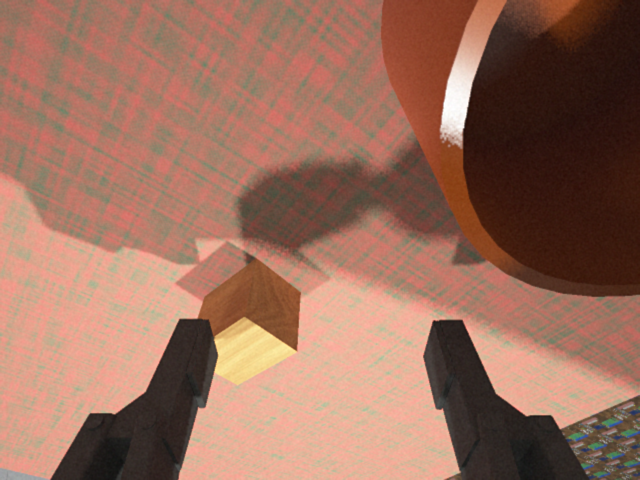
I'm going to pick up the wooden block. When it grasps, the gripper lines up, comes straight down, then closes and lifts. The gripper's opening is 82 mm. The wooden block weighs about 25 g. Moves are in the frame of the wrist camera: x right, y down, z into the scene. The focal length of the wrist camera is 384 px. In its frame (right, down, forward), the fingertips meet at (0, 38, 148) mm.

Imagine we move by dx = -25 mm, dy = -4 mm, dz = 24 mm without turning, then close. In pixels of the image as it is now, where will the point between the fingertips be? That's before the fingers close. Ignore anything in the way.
(263, 315)

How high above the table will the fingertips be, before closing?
21 mm

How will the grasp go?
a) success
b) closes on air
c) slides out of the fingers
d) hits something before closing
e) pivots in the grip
a
